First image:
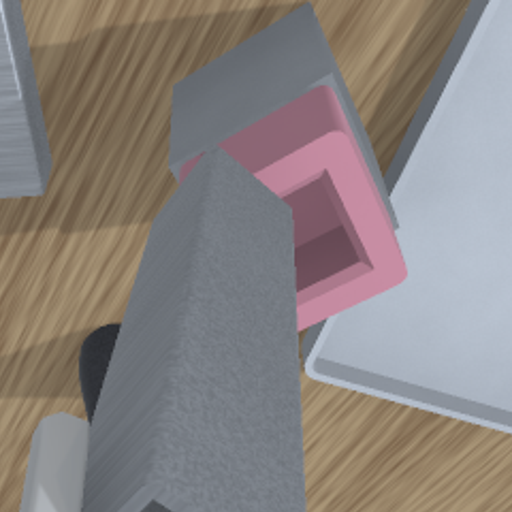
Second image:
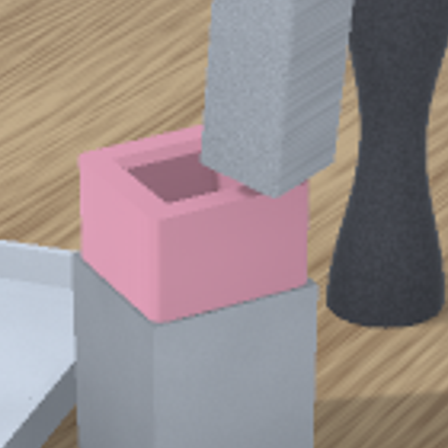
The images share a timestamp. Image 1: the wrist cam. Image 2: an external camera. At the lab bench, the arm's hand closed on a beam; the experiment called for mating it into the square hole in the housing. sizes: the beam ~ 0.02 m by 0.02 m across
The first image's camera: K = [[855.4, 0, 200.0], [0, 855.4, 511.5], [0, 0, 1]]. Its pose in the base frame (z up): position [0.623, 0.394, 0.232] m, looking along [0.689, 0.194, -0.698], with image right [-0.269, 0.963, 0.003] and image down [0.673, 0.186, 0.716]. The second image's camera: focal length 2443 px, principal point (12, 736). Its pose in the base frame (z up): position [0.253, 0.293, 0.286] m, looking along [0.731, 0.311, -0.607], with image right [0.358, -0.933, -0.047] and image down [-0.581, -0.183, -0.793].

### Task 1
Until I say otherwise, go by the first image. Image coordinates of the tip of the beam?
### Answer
(221, 218)

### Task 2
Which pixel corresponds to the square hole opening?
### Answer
(295, 249)

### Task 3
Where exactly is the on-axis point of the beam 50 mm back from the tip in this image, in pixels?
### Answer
(205, 341)

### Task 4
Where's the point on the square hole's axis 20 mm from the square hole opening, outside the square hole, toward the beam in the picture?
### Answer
(303, 302)

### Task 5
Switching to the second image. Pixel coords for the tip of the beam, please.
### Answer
(267, 161)

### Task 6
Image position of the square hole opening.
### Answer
(192, 168)

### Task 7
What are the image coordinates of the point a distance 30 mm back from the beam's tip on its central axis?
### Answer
(280, 24)

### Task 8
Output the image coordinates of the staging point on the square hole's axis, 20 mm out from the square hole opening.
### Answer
(192, 75)

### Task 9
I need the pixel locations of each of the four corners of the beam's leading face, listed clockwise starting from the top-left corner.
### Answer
(197, 161), (259, 124), (337, 160), (274, 199)

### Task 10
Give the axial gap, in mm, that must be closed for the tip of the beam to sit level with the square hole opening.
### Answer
5.8 mm

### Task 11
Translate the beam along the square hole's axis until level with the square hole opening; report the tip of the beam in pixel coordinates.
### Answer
(266, 188)

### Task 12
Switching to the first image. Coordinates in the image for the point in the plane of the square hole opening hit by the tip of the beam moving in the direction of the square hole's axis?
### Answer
(221, 204)

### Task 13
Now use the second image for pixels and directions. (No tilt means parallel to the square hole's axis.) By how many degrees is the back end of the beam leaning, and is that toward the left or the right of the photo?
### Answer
4°, toward the right.

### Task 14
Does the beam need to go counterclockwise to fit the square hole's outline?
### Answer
No

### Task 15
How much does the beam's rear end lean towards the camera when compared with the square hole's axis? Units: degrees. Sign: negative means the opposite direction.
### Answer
7

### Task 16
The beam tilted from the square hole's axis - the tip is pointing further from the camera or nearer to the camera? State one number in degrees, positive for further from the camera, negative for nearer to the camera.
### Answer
7

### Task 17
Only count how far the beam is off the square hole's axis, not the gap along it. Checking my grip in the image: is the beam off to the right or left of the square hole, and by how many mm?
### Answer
Right, 15.2 mm

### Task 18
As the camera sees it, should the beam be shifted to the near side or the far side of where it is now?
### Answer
the far side

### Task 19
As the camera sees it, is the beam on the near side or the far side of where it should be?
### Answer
the near side
